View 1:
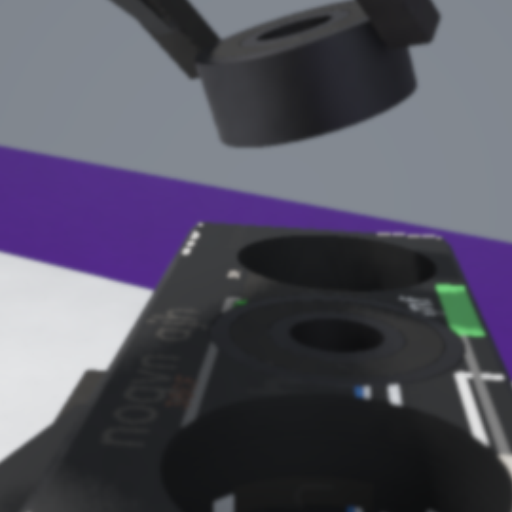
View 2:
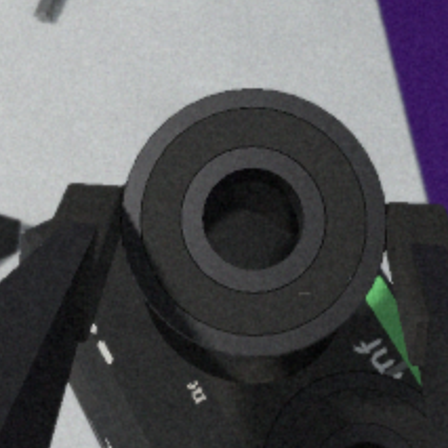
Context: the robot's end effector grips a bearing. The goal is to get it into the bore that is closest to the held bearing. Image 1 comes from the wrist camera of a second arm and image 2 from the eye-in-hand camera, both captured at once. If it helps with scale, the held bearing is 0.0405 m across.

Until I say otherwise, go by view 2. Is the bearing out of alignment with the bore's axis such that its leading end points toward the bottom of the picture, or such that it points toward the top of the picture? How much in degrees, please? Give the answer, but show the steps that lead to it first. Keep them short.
Leading end at [252, 227]
10 mm back along its center line: [252, 222]
If it were straight, that would be at [266, 205]
The difference has a component of 16.1 px toward the bottom of the picture
At about 6.0 px/mm, that's 16.1 / 6.0 = 2.7 mm
Its back end leans asin(2.7 / 10) = 16° that way, so its leading end points toward the top of the picture
=> up, 16 degrees
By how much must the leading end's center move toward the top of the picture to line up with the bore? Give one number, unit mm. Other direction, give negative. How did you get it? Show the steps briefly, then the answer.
Leading end at [252, 227], bore at [245, 274]
Gap along the axis ≈ 30.4 mm
Pushed straight in, it lands at [216, 283]
Its miss has a component of 9.6 px toward the bottom of the picture
Scale that way ≈ 5.1 px/mm
Offset = 9.6 / 5.1 = 1.9 mm
=> 1.9
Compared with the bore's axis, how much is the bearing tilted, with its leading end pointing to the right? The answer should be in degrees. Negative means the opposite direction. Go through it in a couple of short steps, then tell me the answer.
Leading end at [252, 227]
10 mm back along its center line: [252, 222]
If it were straight, that would be at [266, 205]
The difference has a component of 13.2 px to the left
At about 6.19 px/mm, that's 13.2 / 6.19 = 2.1 mm
Its back end leans asin(2.1 / 10) = 12° that way, so its leading end points to the right
=> 12
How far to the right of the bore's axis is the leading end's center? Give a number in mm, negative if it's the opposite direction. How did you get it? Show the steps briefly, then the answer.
Leading end at [252, 227], bore at [245, 274]
Gap along the axis ≈ 30.4 mm
Pushed straight in, it lands at [216, 283]
Its miss has a component of 28.4 px to the left
Scale that way ≈ 5.12 px/mm
Offset = 28.4 / 5.12 = 5.5 mm
=> -5.5
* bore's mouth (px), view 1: [336, 260]
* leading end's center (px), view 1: [317, 109]
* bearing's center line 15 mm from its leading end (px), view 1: [296, 36]
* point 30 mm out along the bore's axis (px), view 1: [346, 113]
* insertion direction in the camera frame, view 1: [-0.05, 0.97, 0.23]
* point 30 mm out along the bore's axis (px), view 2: [283, 219]
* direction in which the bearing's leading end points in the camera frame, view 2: [0.05, 0.26, 0.96]
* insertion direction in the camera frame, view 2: [-0.17, 0.50, 0.85]
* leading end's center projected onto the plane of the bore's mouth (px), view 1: [308, 257]
